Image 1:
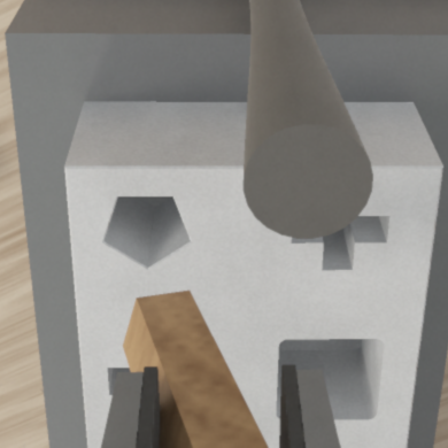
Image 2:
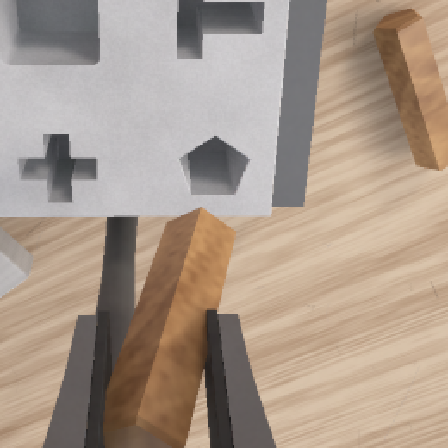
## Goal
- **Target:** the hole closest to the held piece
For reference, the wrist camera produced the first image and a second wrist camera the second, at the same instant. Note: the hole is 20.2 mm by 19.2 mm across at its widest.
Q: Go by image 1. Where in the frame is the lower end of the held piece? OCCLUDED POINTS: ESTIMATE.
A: [163, 324]

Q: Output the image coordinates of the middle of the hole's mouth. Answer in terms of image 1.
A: [146, 229]

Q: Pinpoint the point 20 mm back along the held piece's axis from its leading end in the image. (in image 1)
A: [185, 377]

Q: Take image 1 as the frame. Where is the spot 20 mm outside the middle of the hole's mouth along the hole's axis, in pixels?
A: [140, 279]

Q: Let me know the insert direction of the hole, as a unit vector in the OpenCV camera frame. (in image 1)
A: [-0.02, -0.47, 0.88]

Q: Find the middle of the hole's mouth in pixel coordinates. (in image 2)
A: [213, 169]

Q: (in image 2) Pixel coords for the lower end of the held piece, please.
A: [201, 232]

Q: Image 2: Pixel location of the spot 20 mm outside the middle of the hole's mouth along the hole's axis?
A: [219, 205]

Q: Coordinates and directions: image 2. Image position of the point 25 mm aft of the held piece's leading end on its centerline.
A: [180, 306]

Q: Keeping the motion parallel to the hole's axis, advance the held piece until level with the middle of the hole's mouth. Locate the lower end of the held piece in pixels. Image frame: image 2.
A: [194, 166]

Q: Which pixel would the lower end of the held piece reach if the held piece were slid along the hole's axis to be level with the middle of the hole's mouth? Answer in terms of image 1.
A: [170, 233]

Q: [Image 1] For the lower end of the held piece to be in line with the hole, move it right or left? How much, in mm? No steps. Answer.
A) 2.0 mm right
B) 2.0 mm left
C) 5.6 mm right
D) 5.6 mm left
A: D

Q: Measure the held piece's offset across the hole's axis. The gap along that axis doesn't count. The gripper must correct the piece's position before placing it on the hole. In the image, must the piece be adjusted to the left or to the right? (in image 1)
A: To the left

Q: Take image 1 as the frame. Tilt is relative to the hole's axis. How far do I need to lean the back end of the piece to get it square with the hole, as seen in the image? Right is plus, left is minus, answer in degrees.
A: -13°

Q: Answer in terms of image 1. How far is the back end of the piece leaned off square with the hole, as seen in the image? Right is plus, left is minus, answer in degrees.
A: 13°

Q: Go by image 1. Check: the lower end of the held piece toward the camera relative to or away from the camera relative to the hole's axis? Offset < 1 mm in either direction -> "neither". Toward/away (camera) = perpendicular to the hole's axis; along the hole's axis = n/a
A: neither

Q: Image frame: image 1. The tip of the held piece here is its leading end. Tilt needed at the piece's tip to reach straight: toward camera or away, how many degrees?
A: Toward, 10°

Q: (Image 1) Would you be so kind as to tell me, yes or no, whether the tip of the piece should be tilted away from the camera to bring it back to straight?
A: No

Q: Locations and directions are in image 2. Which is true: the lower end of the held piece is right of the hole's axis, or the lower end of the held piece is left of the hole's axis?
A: left
